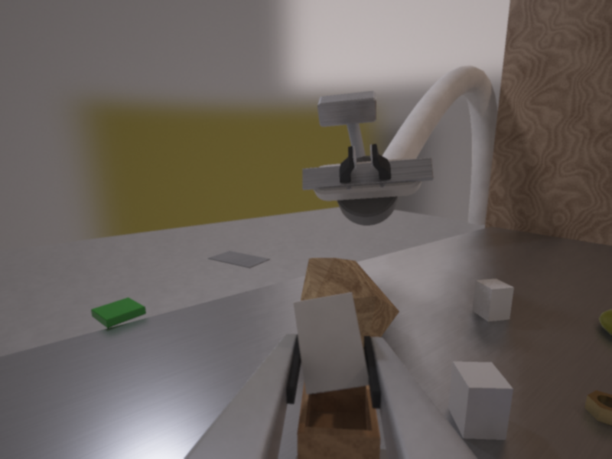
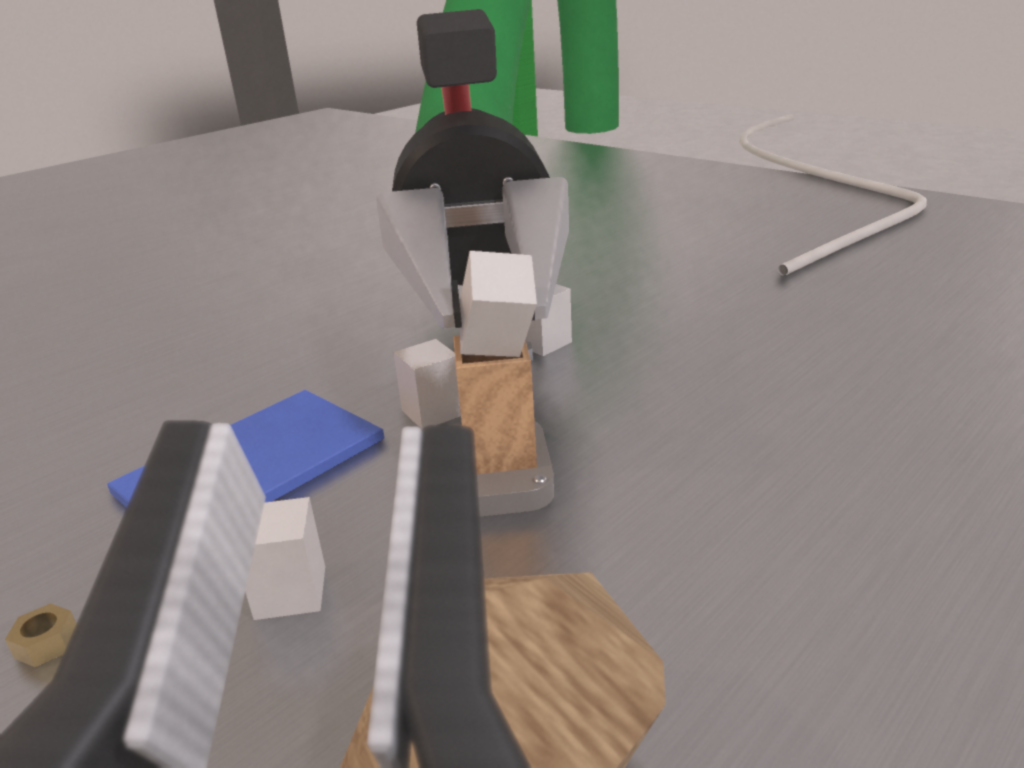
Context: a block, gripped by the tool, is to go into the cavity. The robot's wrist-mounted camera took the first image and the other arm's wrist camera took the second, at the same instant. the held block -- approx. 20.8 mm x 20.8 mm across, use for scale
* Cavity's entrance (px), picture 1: [338, 404]
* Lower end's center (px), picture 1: [338, 384]
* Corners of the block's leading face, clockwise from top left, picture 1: [313, 383], [366, 375], [370, 385], [306, 394]
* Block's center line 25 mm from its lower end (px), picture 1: [326, 312]
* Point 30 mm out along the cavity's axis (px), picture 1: [338, 326]
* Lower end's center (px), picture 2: [488, 331]
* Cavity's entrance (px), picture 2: [490, 347]
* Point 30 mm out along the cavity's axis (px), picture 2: [484, 268]
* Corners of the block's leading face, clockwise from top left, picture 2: [458, 306], [515, 310], [519, 357], [460, 354]
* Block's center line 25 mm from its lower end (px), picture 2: [500, 286]
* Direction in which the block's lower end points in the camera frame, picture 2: [-0.18, 0.54, 0.82]
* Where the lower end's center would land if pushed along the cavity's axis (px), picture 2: [490, 349]
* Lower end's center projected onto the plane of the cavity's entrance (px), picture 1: [338, 401]
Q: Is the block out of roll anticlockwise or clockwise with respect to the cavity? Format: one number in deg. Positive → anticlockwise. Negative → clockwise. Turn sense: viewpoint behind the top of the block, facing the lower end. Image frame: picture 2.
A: 0
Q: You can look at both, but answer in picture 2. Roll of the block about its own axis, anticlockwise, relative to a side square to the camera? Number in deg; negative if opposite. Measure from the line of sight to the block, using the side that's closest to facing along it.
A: +15
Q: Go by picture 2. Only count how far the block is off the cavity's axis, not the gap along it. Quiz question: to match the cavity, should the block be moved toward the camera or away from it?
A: Away from it
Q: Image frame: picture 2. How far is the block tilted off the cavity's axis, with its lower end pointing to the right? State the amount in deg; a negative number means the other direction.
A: -12
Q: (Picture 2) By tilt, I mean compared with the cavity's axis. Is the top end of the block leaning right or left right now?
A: Right
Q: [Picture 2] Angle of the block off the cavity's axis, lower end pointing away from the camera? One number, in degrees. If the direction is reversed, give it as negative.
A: +29
